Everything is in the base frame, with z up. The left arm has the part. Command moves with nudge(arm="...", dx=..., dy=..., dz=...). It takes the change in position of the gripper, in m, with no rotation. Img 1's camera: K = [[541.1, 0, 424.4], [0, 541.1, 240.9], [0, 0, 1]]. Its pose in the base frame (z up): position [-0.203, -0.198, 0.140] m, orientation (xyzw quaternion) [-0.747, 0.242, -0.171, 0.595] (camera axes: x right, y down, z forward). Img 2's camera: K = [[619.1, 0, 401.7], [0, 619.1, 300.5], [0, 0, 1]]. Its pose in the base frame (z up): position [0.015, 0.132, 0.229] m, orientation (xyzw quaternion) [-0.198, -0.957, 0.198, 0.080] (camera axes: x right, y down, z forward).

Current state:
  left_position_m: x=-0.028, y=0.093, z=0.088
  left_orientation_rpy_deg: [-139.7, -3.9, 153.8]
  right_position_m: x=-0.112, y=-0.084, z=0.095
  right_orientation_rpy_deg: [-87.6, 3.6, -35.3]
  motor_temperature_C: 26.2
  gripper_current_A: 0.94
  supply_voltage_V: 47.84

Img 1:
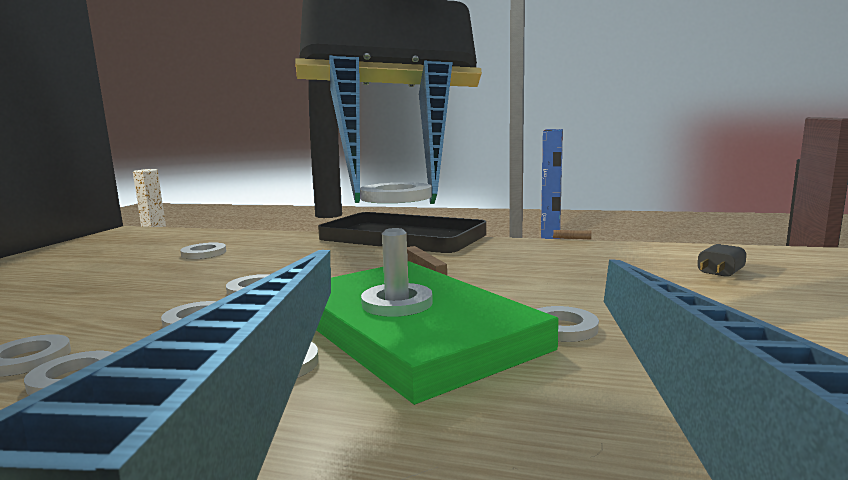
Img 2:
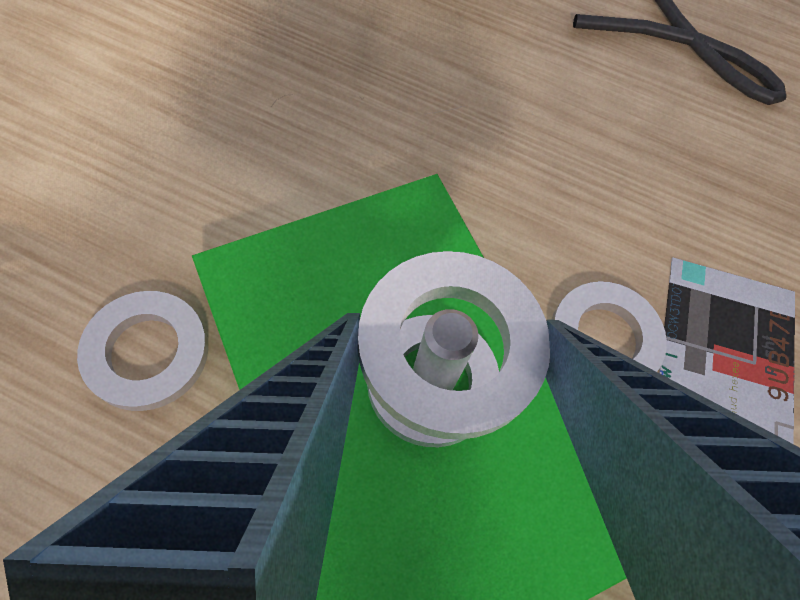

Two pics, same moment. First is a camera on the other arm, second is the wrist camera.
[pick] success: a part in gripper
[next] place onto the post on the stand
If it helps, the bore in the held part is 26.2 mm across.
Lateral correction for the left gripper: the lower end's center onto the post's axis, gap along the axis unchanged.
nudge(arm="left", dx=-0.008, dy=-0.009, dz=0.000)

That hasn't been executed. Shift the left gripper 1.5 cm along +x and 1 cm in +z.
nudge(arm="left", dx=0.015, dy=0.000, dz=0.010)
